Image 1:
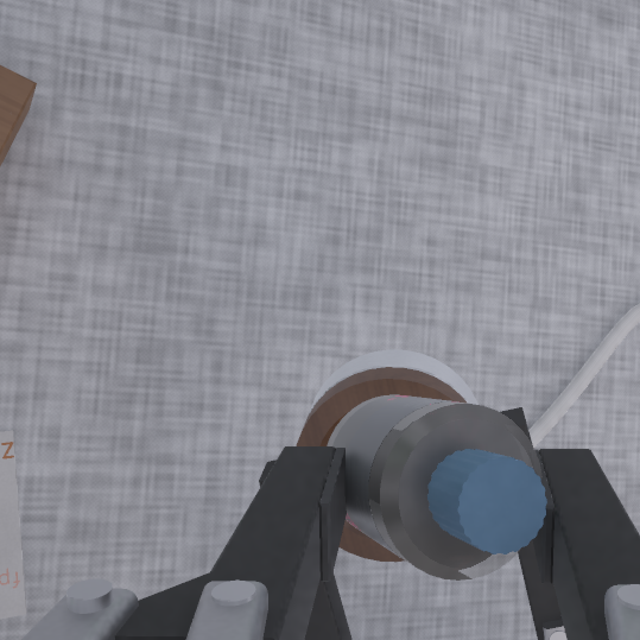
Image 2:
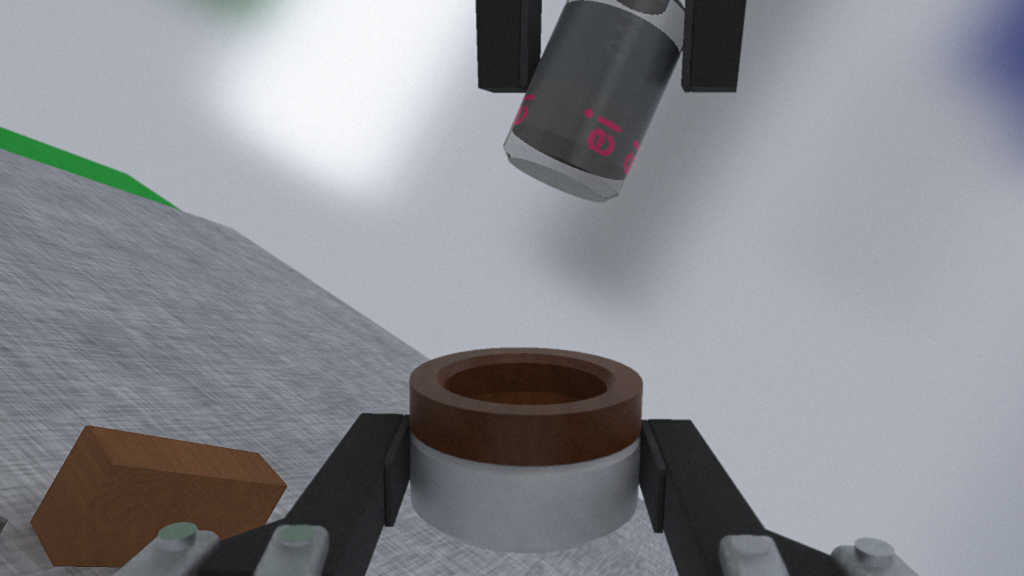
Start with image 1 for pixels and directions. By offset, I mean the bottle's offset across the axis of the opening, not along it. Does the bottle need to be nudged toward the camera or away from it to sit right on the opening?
Away from it
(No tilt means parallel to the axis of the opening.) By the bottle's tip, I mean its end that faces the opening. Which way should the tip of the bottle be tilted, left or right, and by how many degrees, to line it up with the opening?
Right, 17 degrees
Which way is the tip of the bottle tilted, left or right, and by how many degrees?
Left, 17 degrees
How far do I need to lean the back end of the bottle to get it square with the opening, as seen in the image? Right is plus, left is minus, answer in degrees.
-17°
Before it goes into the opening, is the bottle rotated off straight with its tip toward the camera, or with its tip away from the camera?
It's rotated with its tip away from the camera.
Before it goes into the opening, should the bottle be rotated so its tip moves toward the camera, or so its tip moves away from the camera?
It should be rotated so its tip moves toward the camera.
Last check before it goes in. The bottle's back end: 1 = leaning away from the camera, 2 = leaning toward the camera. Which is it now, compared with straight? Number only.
2
